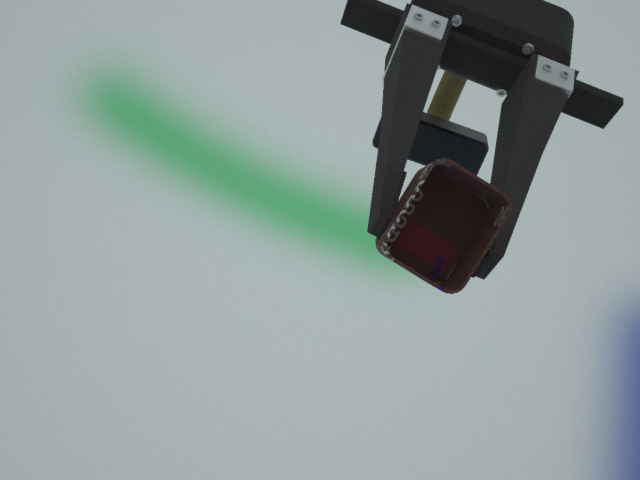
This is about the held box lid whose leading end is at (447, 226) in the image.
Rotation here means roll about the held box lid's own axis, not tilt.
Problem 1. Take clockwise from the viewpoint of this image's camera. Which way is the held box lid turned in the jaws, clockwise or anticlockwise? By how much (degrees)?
10° clockwise
